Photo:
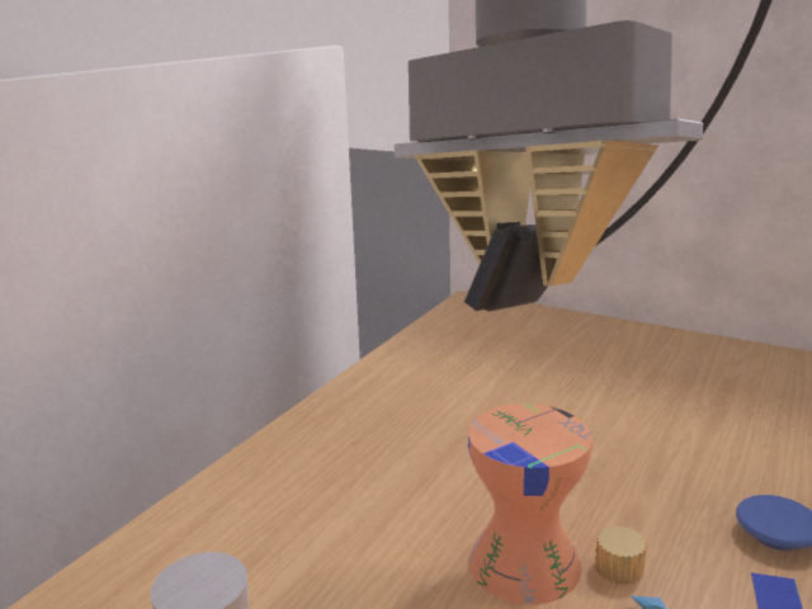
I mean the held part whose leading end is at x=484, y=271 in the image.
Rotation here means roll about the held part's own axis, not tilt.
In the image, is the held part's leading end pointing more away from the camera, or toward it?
toward

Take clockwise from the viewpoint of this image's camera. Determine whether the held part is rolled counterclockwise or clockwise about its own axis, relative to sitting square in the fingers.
clockwise
